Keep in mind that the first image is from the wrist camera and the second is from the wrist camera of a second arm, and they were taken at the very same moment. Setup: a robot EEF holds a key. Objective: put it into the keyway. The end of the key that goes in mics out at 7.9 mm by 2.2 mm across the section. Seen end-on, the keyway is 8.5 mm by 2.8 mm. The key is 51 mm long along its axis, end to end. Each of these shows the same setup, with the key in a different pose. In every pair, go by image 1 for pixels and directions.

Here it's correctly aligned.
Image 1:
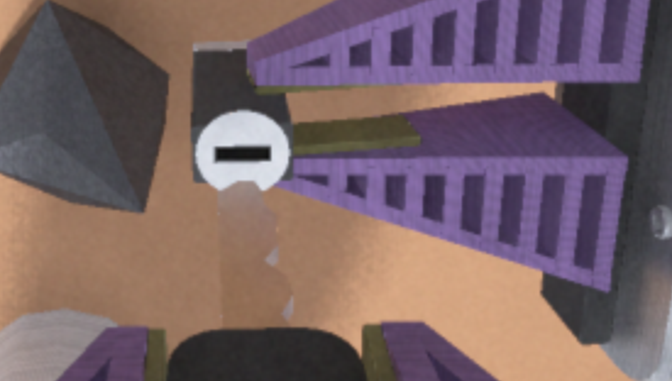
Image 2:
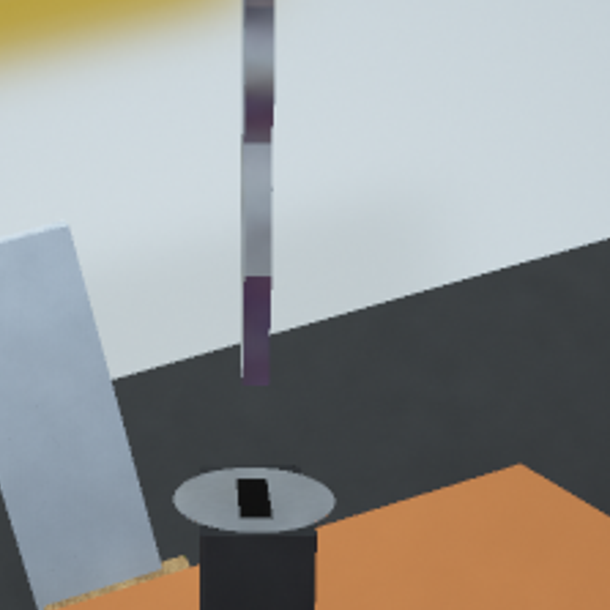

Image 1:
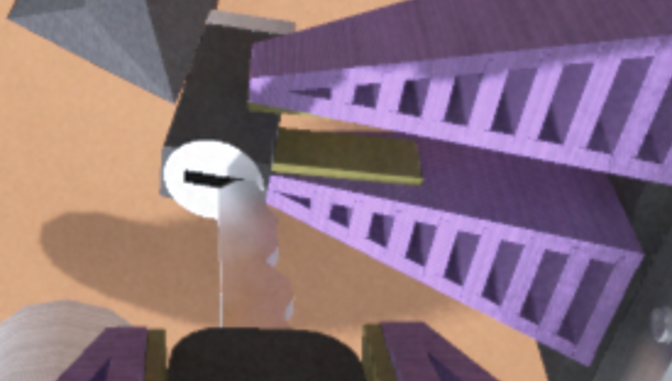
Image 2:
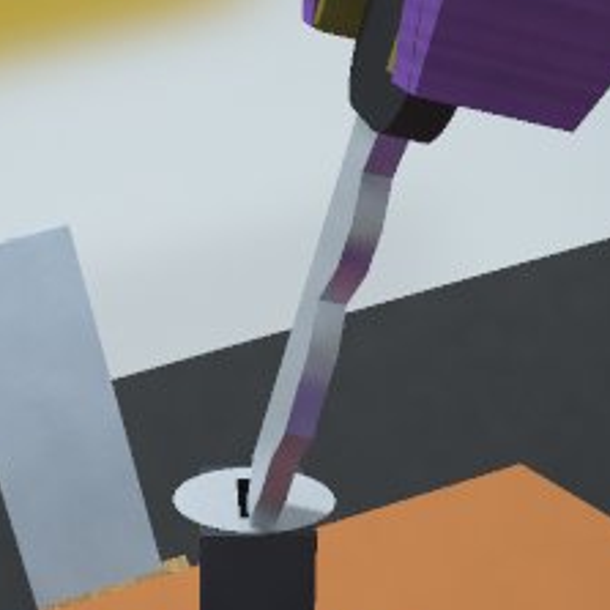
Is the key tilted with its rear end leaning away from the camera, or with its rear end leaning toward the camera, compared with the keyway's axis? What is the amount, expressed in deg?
Toward, 15°

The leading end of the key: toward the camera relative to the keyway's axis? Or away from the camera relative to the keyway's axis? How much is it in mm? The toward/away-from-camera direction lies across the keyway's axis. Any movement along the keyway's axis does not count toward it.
Toward, 0.8 mm

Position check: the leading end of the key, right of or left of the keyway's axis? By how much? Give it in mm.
Right, 4.6 mm
